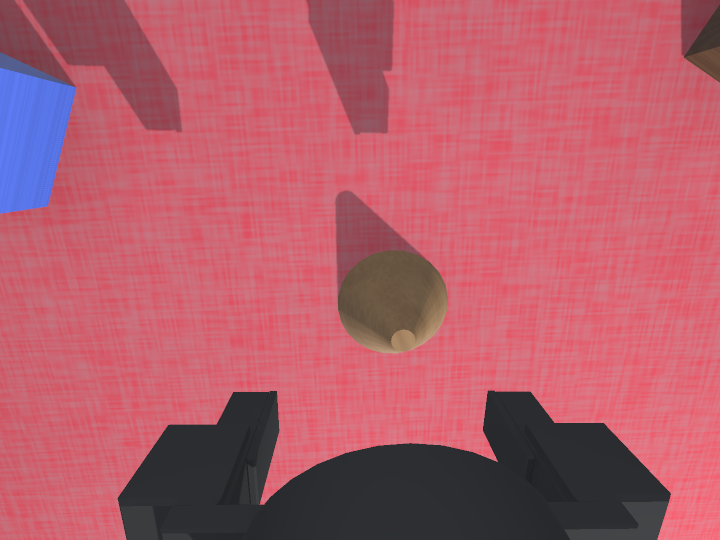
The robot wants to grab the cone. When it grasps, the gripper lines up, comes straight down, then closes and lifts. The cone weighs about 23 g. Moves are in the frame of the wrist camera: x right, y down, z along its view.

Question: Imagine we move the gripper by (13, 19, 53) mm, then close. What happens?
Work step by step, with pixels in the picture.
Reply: Open fingertips: (331, 407) and (474, 407)
Their height above the table: 27 mm
Way in: clear.
Between the pads: nothing. They close 21 mm to the side of it.
Answer: The fingers miss it, and close on air.
